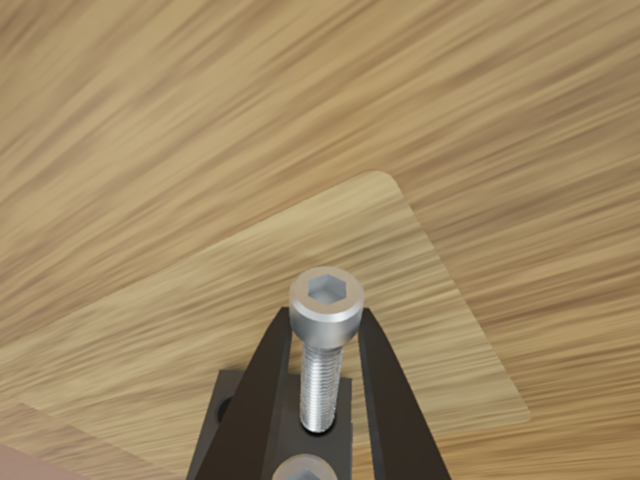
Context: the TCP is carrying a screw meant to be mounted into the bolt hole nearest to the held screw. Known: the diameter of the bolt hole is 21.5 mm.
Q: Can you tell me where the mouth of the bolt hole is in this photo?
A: (317, 417)
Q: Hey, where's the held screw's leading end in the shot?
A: (317, 415)
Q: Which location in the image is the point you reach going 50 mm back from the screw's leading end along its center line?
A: (320, 367)
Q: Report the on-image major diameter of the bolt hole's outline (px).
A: 36 px
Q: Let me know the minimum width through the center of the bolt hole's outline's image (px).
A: 35 px
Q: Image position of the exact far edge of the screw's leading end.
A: (316, 400)
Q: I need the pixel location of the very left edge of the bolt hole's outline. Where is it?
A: (299, 418)
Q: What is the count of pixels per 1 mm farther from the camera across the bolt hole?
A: 1.6
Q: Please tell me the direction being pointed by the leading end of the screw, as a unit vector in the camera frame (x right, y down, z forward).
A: [-0.04, 0.77, 0.63]
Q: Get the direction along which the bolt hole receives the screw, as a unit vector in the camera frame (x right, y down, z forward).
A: [0.02, 0.75, 0.66]
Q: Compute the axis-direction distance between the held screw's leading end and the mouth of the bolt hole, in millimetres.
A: 9.9 mm
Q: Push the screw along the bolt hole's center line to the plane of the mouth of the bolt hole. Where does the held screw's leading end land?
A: (317, 422)
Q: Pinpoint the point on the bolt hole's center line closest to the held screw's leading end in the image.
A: (317, 409)
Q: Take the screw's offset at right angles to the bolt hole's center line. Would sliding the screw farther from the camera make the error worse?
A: No
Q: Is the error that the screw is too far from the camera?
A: No
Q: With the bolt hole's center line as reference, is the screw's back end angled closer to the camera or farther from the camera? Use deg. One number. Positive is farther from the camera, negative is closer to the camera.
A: +2
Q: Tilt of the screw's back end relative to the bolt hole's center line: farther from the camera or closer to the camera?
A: farther
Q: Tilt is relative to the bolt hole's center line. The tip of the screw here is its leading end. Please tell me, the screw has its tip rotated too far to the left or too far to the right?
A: Too far to the left.
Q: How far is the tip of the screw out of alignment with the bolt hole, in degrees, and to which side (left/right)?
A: 4 degrees, left
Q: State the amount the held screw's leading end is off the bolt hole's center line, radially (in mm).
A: 3.5 mm
